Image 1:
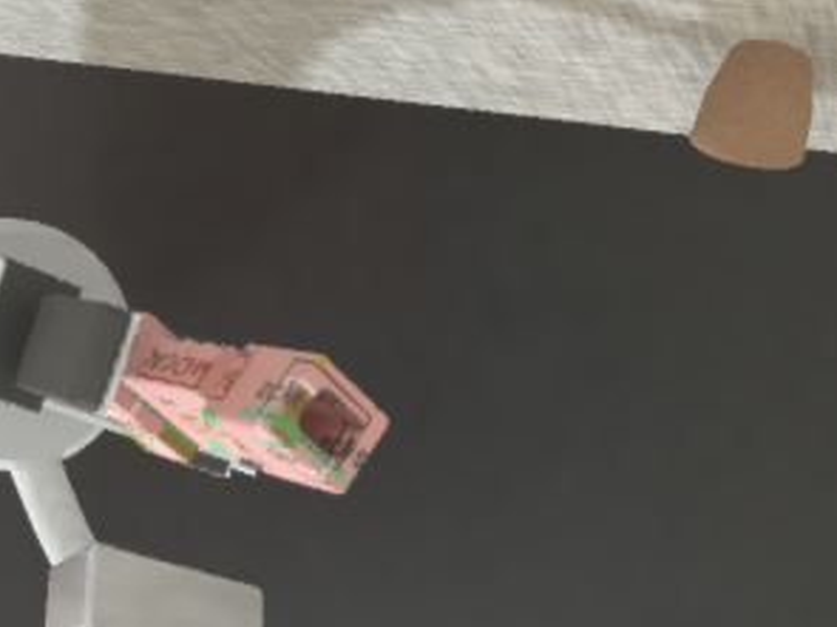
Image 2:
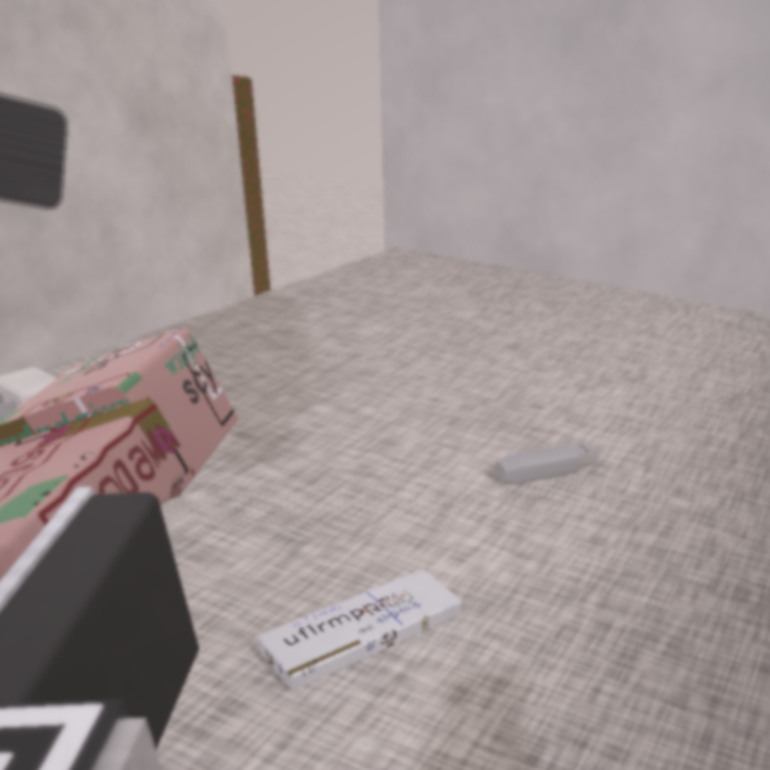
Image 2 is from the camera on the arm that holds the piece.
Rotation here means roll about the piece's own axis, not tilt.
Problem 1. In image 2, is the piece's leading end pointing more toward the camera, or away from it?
away
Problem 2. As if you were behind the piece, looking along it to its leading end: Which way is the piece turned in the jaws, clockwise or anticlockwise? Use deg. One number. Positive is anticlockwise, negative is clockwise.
18
